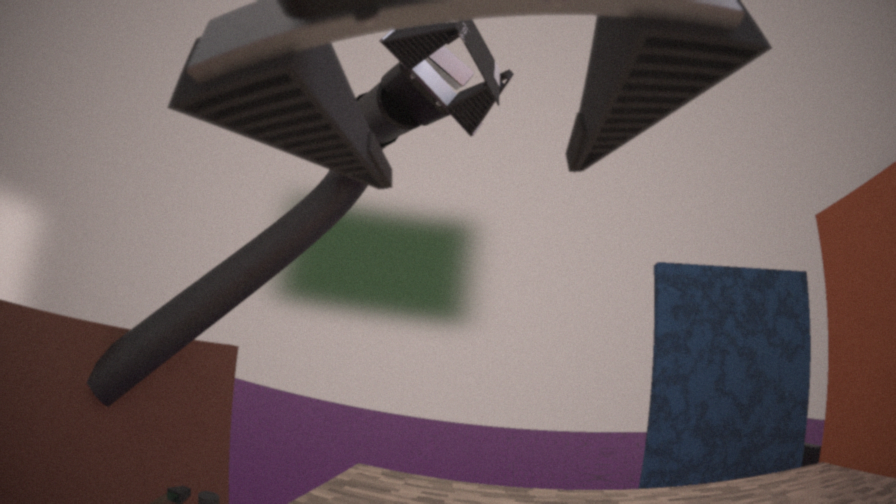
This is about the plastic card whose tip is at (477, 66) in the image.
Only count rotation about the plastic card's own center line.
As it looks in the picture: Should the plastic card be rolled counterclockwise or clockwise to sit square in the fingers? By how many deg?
12° counterclockwise
